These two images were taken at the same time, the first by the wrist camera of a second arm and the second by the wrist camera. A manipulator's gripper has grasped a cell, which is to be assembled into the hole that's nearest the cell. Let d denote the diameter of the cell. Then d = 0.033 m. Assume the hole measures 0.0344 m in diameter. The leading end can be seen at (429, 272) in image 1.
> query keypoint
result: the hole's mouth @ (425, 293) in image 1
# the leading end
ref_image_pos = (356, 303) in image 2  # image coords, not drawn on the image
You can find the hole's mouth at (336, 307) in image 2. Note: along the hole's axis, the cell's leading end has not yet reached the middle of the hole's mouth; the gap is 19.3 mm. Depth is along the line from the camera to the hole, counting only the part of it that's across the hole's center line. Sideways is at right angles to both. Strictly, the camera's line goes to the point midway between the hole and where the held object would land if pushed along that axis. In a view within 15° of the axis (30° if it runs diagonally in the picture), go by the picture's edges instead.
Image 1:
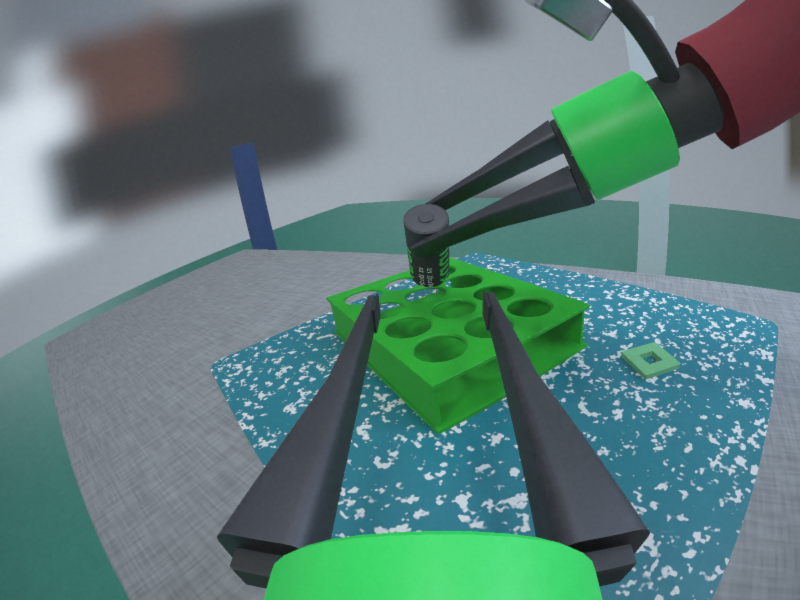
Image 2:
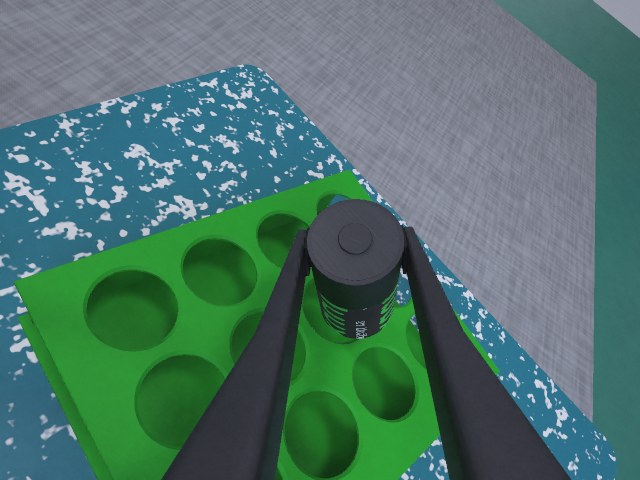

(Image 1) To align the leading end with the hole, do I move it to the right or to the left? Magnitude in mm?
left, 6.2 mm
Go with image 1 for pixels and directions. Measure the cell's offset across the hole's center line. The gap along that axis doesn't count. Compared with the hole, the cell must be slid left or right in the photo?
Left
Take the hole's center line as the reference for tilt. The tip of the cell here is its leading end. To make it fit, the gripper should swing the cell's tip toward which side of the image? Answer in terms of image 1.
Right
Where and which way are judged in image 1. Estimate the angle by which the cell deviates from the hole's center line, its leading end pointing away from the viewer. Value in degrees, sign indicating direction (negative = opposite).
30.7
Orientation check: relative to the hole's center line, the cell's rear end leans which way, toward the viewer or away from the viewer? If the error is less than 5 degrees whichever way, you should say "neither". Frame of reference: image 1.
toward
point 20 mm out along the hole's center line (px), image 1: (422, 272)
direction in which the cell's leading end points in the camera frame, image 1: [0.10, 0.58, 0.81]
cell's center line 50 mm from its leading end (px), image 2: (355, 254)
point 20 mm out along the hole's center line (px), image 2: (356, 290)
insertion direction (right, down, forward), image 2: [-0.43, 0.51, 0.74]
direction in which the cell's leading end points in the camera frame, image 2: [0.08, 0.47, 0.88]
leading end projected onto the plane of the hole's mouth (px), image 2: (337, 319)
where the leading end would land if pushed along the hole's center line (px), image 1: (432, 293)
